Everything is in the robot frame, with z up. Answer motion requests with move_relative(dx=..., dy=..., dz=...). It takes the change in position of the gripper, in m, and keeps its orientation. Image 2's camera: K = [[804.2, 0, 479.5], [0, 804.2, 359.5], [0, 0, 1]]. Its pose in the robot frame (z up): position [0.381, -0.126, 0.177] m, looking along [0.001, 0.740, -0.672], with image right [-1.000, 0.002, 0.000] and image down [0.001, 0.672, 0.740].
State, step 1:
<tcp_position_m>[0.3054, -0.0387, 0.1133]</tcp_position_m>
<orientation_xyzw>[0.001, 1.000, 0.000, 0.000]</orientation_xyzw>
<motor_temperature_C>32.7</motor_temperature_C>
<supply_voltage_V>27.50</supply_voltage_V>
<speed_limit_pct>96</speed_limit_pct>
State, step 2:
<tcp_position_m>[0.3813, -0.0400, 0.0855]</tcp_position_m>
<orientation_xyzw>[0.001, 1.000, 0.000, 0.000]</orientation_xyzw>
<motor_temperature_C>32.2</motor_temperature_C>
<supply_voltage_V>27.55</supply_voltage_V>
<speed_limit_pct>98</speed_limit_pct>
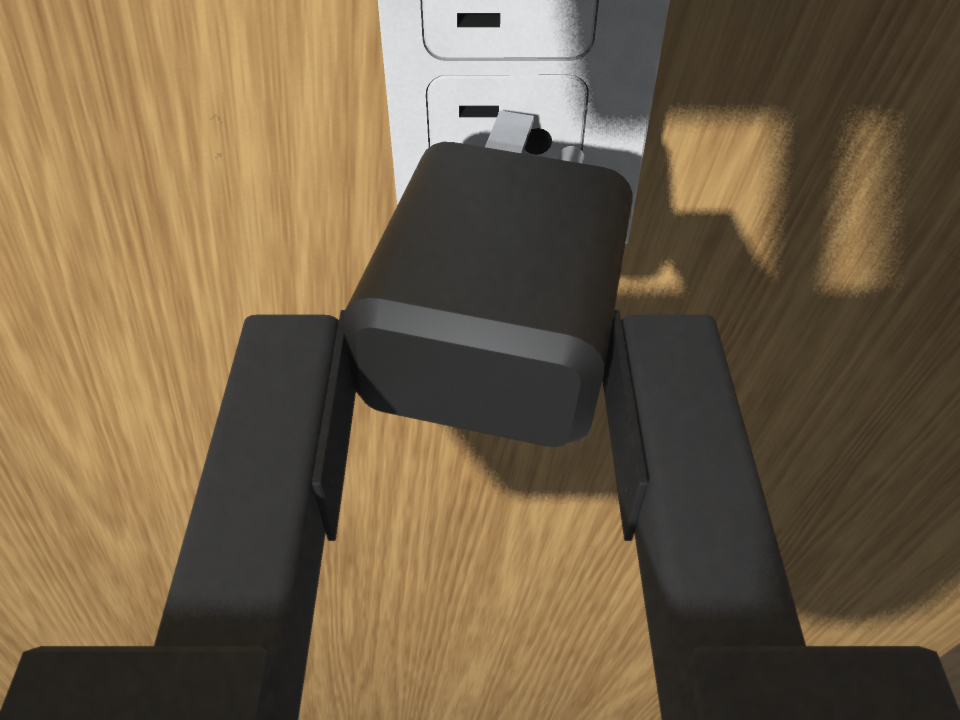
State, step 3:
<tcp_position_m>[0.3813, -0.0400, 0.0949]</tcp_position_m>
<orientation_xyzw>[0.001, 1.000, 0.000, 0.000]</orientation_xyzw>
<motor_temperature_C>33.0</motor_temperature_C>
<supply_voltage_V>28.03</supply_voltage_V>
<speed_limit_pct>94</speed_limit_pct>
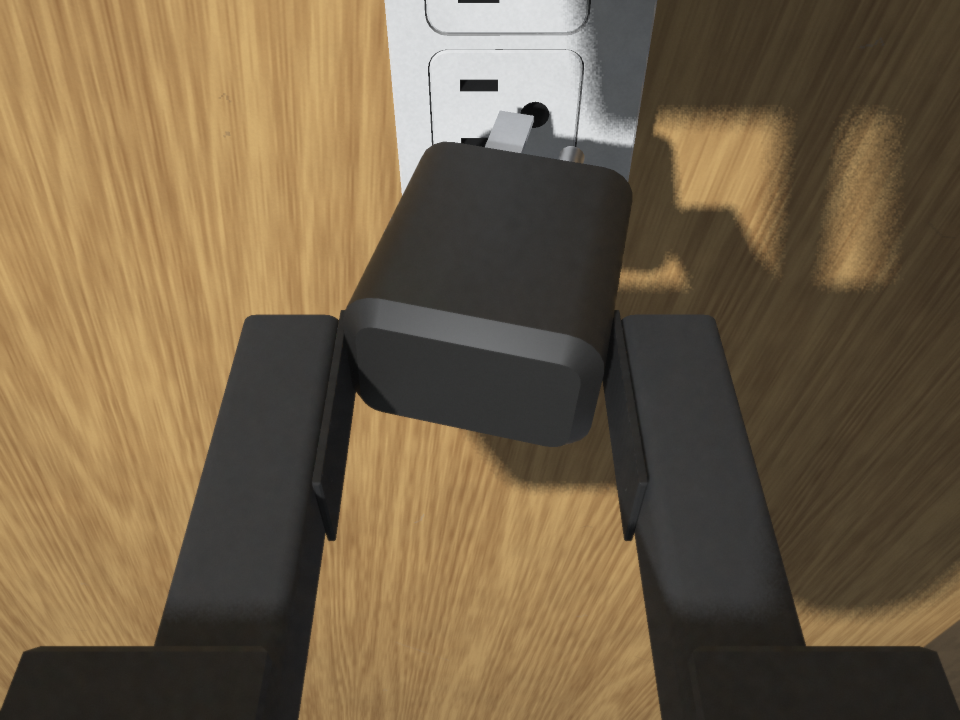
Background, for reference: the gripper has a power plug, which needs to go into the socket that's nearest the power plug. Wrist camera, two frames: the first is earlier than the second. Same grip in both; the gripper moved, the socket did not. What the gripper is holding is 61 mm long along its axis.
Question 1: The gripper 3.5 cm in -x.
move_relative(dx=-0.0350, dy=0.0000, dz=0.0000)
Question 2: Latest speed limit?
94%
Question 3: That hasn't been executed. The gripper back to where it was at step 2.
move_relative(dx=0.0000, dy=0.0000, dz=-0.0094)
